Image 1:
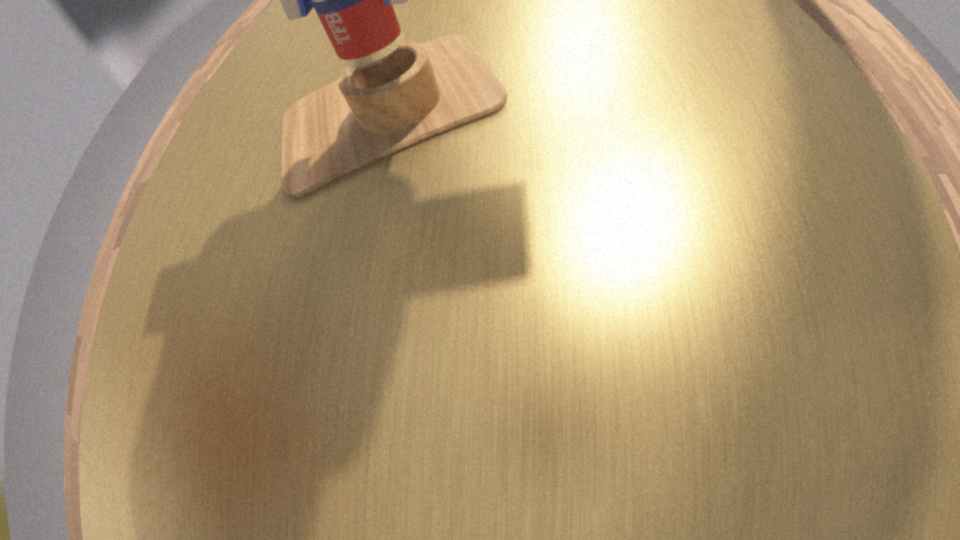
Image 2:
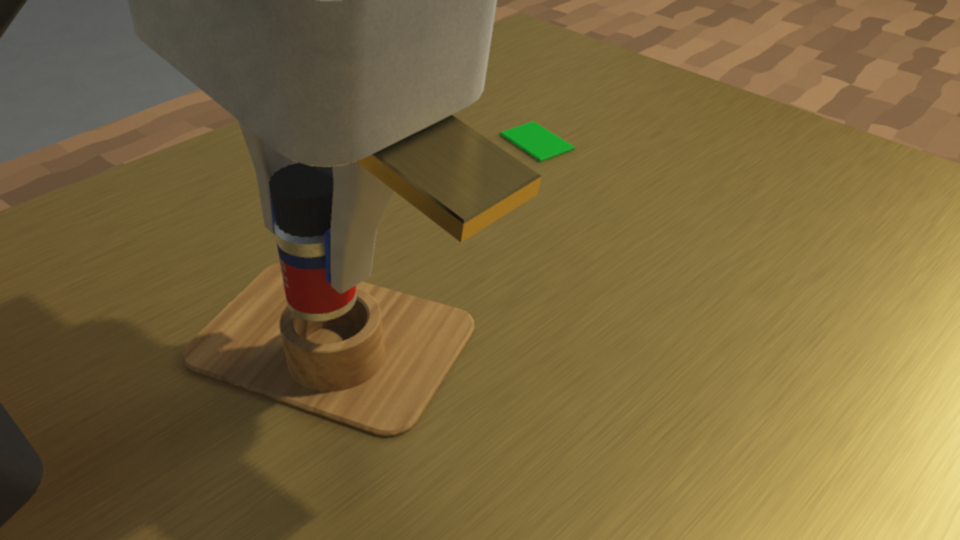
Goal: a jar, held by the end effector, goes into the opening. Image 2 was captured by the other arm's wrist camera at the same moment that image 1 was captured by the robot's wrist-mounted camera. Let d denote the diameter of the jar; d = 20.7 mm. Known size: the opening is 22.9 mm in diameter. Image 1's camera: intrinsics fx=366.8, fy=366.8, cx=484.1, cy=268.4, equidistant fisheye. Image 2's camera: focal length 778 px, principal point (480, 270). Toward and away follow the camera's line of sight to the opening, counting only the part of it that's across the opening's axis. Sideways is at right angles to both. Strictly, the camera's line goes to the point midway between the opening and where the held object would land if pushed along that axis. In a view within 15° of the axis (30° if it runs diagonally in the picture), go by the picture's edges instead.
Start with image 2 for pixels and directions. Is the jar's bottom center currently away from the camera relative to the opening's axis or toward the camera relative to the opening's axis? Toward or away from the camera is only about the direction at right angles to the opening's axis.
toward
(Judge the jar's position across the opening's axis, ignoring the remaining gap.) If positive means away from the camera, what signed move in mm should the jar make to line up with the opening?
+1.1 mm
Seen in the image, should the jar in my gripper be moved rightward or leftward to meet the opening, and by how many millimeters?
Rightward, 1.6 mm
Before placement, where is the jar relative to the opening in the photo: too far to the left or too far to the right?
It's too far to the left.
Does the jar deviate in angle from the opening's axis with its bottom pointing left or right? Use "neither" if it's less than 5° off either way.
neither
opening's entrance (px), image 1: (381, 65)
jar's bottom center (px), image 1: (373, 52)
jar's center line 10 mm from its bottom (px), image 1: (362, 26)
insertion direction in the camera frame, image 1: [0.16, 0.41, 0.90]
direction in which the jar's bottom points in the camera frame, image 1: [0.15, 0.43, 0.89]
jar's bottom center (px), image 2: (322, 303)
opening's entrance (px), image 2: (330, 316)
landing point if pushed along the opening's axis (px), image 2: (325, 319)
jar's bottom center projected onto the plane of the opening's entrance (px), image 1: (380, 68)
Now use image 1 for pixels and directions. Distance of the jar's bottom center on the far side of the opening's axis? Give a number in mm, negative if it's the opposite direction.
-1.8
